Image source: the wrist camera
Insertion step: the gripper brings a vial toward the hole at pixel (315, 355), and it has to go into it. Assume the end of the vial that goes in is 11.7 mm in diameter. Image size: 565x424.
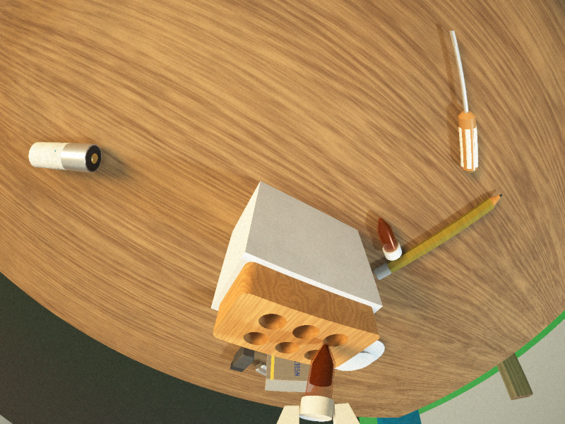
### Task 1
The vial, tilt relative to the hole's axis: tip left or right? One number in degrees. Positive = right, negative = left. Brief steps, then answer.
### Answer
Tip at (325, 344)
30 mm back along its center line: (317, 400)
If it were straight, that would be at (330, 400)
The difference has a component of 12.8 px left
At about 2.35 px/mm, that's 12.8 / 2.35 = 5.4 mm
Its rear end leans asin(5.4 / 30) = 10° that way, so its tip points right
Answer: 10

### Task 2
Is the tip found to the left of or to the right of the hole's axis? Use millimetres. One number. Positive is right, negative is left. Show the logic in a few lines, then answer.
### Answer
Tip at (325, 344), hole at (315, 355)
Gap along the axis ≈ 1.3 mm
Pushed straight in, it lands at (325, 341)
Its miss has a component of 10.5 px right
Scale that way ≈ 1.96 px/mm
Offset = 10.5 / 1.96 = 5.4 mm
Answer: 5.4

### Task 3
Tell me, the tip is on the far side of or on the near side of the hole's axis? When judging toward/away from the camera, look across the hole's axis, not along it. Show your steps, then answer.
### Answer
Tip at (325, 344), hole at (315, 355)
Gap along the axis ≈ 1.3 mm
Pushed straight in, it lands at (325, 341)
Its miss has a component of 12.3 px to the near side
Scale that way ≈ 0.9 px/mm
Offset = 12.3 / 0.9 = 13.7 mm
Answer: Near side
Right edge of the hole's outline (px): (327, 354)
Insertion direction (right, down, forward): [0.02, -0.52, 0.85]
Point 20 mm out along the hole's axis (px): (317, 388)
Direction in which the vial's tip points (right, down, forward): [0.20, -0.53, 0.82]
